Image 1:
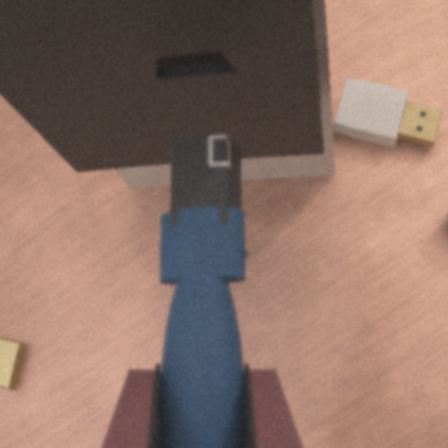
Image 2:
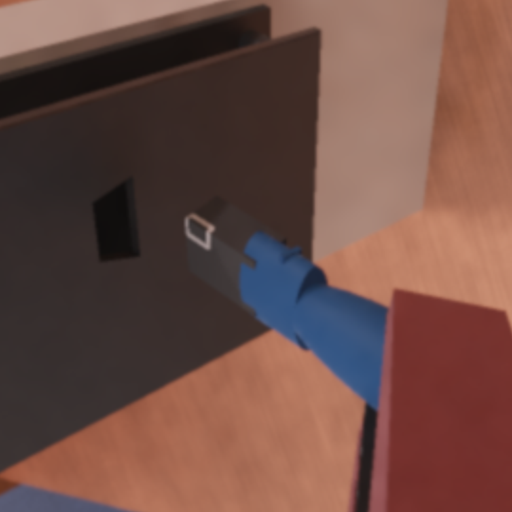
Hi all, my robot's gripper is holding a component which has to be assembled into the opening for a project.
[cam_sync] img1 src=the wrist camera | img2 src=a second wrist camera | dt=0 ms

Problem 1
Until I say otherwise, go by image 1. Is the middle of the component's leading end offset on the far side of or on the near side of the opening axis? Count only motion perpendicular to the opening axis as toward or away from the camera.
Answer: far side
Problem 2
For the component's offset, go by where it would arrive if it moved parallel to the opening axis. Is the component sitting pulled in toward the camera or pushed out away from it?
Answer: Pushed out away from the camera, 8.1 mm.
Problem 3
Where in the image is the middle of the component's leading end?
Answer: (202, 142)
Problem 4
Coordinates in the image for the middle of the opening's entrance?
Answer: (192, 65)
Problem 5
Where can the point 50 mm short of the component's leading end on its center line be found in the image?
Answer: (202, 414)
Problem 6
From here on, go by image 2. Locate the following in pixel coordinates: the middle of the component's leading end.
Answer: (201, 237)
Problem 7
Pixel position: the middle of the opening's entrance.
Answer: (116, 225)
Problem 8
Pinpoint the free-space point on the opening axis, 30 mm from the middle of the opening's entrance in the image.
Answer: (232, 306)
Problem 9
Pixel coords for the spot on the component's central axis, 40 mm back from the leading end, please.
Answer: (376, 352)
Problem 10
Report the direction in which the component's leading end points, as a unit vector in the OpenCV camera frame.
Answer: [-0.71, -0.49, 0.51]
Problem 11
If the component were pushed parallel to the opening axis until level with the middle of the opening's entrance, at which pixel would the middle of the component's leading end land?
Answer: (157, 207)
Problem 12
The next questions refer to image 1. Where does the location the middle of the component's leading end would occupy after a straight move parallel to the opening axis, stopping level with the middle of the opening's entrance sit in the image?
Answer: (202, 86)
